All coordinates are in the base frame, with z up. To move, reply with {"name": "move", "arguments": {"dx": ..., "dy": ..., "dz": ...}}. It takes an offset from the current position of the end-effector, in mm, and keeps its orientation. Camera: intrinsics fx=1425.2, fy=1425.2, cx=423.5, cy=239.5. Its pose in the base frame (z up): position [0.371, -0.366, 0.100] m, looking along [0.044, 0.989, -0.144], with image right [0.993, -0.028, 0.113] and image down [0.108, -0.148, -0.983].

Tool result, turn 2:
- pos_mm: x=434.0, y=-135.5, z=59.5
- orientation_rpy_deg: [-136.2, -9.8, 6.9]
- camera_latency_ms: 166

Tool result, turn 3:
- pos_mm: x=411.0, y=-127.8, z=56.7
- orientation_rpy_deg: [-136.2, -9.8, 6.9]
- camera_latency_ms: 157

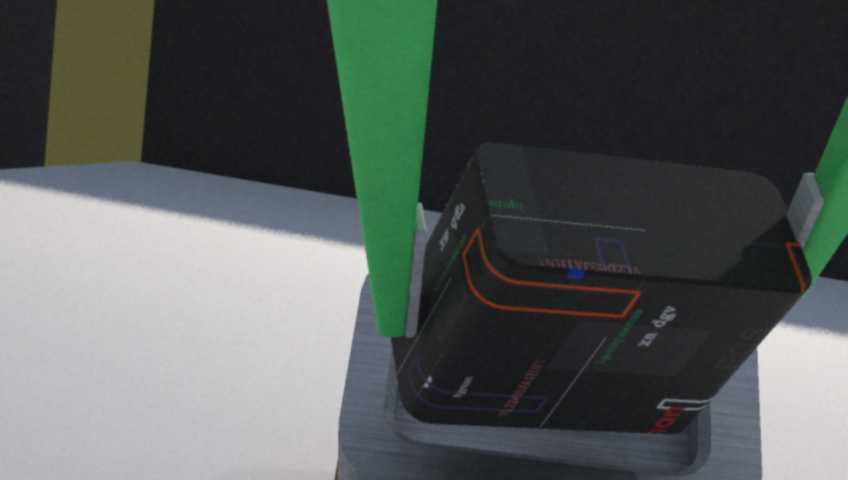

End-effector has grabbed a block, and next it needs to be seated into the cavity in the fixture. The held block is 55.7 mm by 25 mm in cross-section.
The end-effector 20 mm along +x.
{"name": "move", "arguments": {"dx": 20.0, "dy": 0.0, "dz": 0.0}}
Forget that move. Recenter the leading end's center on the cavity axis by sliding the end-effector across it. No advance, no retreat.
{"name": "move", "arguments": {"dx": 3.4, "dy": 3.3, "dz": 3.5}}
